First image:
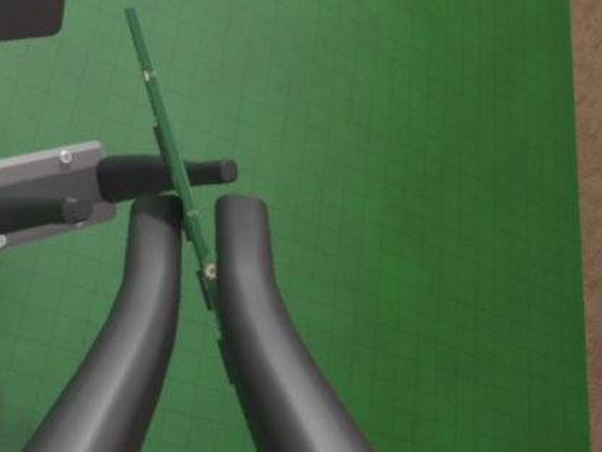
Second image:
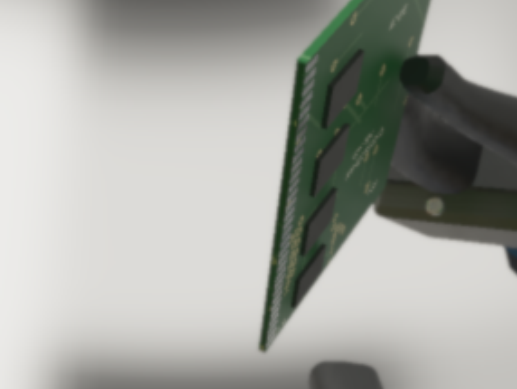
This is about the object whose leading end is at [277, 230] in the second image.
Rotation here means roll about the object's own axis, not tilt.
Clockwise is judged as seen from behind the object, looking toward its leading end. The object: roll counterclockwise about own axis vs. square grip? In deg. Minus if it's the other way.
17.2
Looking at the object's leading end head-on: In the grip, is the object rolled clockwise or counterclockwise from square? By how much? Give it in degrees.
clockwise, 17.2°
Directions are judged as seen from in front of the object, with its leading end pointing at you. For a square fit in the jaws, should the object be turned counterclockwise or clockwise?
counterclockwise
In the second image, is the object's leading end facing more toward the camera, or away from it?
toward
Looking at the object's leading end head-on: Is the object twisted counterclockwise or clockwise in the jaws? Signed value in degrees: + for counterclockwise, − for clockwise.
-17.2
